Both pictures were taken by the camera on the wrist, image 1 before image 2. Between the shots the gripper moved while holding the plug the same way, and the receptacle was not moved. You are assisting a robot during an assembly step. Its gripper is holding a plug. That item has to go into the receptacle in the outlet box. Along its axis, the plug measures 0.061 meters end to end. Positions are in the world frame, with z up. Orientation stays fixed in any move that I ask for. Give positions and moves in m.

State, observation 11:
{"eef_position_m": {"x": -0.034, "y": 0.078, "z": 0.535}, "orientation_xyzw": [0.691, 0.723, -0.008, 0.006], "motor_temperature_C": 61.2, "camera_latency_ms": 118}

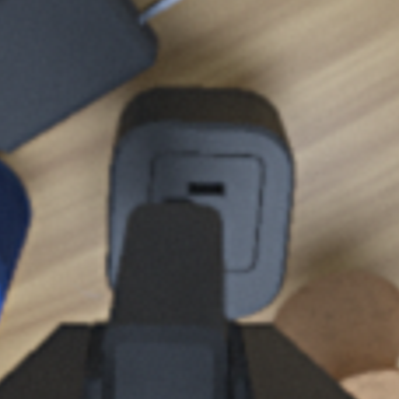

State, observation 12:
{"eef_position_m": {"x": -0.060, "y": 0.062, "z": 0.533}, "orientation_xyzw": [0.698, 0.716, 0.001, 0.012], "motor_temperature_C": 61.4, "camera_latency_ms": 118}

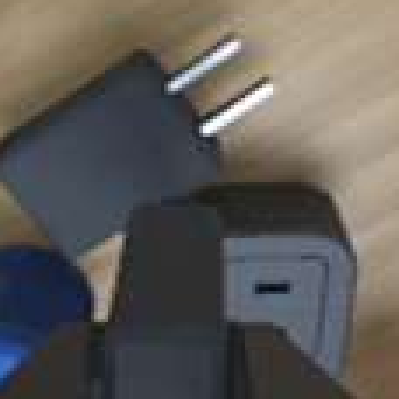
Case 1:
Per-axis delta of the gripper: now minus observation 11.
{"x": -0.026, "y": -0.016, "z": -0.002}

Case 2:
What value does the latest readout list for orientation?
[0.698, 0.716, 0.001, 0.012]
